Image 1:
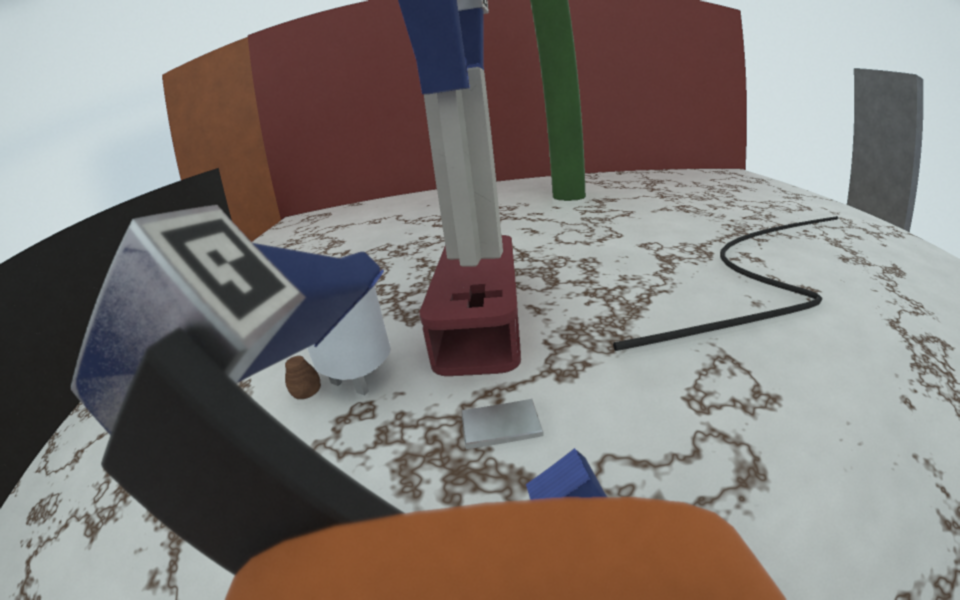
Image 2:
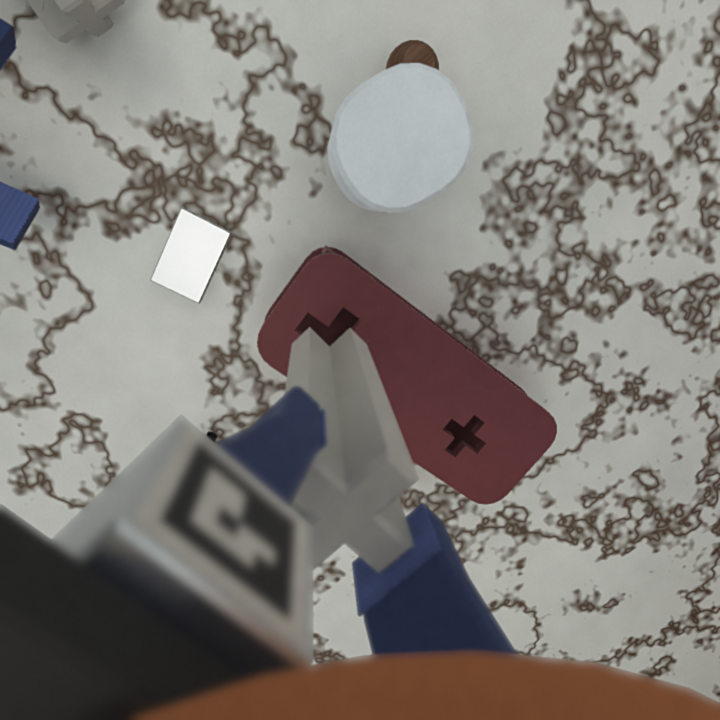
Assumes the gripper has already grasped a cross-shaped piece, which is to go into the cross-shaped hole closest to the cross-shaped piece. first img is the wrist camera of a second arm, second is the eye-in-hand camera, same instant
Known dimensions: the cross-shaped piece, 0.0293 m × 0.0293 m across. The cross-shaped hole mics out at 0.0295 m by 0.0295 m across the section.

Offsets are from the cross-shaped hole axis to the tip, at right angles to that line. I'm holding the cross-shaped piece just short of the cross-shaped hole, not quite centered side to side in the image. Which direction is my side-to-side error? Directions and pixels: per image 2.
Leftward.
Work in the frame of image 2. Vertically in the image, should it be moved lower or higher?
Higher
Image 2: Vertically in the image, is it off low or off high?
Low
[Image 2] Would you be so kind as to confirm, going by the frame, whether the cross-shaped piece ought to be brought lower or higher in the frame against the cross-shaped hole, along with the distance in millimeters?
Higher, 1.6 mm
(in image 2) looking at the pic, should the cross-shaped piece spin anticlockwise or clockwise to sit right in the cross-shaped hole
anticlockwise
